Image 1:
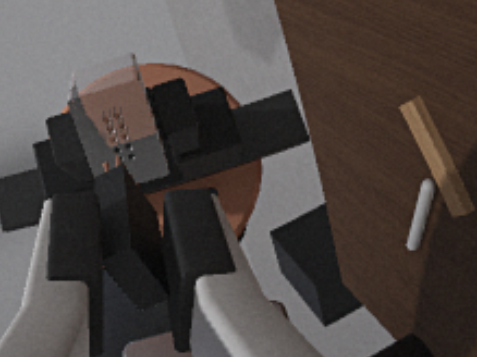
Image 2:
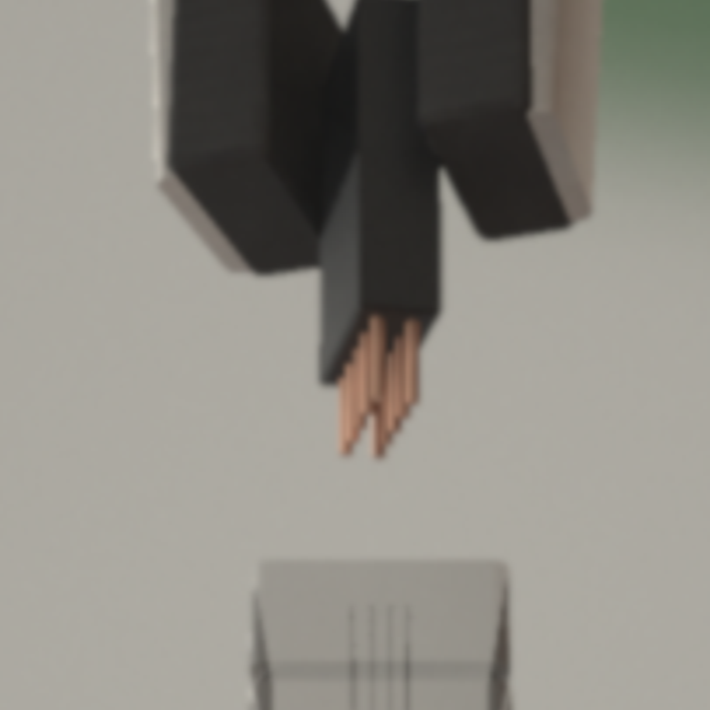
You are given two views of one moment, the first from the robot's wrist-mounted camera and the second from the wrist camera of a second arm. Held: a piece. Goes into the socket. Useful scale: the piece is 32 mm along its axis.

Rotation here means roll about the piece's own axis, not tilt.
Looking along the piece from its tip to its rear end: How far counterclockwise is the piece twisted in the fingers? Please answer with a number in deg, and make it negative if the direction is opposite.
-31
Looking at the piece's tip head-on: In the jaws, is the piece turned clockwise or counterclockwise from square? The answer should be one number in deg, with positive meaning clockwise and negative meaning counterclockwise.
+31
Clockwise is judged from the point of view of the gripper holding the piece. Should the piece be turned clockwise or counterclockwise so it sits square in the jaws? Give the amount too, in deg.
clockwise, 31°
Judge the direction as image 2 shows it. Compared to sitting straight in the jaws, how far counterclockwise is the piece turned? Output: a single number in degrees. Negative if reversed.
-31
